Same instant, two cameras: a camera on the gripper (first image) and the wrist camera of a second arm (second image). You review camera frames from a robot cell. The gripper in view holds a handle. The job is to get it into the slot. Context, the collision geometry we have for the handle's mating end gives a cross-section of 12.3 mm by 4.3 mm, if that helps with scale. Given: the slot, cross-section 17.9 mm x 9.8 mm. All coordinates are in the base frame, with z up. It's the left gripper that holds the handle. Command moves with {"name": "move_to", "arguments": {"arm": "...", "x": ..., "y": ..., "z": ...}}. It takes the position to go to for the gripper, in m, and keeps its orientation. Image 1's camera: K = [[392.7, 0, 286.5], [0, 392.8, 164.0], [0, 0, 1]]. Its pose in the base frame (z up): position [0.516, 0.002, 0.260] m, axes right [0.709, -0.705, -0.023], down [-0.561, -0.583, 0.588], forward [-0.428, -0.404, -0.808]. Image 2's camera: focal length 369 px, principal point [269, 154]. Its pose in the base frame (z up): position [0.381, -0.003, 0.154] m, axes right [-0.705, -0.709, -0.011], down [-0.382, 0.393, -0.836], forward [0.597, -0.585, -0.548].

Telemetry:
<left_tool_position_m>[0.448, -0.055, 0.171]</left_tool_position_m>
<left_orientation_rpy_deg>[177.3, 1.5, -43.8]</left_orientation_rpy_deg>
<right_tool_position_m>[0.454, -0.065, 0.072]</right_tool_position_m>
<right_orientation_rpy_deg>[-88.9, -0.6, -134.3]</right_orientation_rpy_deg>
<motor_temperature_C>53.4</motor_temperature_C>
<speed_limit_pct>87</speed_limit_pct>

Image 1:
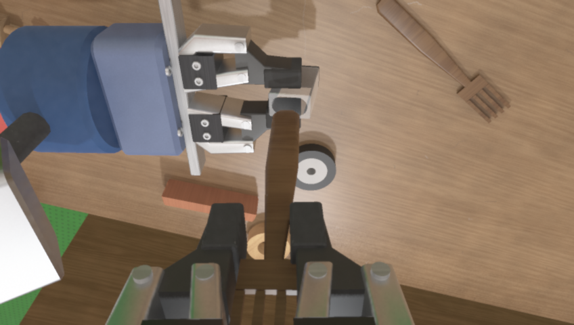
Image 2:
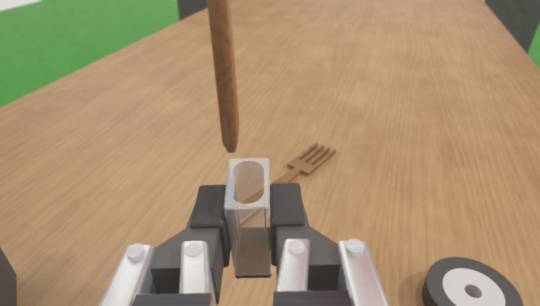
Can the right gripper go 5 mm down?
{"name": "move_to", "arguments": {"arm": "right", "x": 0.454, "y": -0.065, "z": 0.067}}
